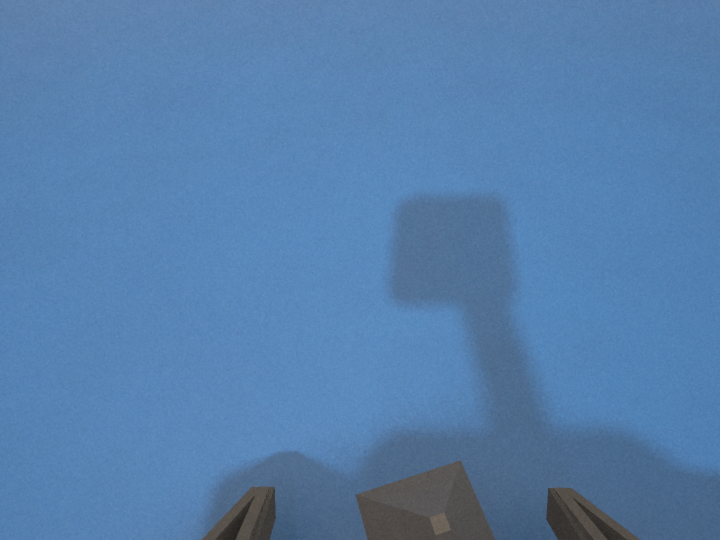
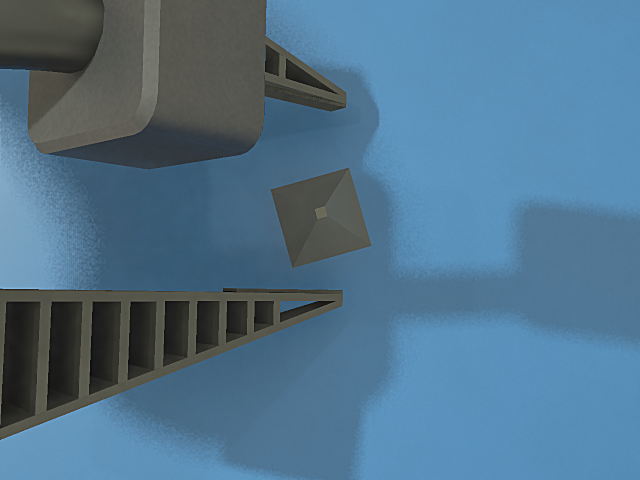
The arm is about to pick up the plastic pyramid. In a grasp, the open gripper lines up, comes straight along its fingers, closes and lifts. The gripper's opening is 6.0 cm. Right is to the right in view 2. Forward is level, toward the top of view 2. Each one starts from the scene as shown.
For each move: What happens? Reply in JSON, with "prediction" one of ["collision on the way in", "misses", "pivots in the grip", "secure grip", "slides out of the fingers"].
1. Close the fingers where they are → {"prediction": "slides out of the fingers"}
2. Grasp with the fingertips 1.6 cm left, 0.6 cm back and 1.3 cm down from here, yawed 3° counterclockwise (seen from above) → {"prediction": "collision on the way in"}
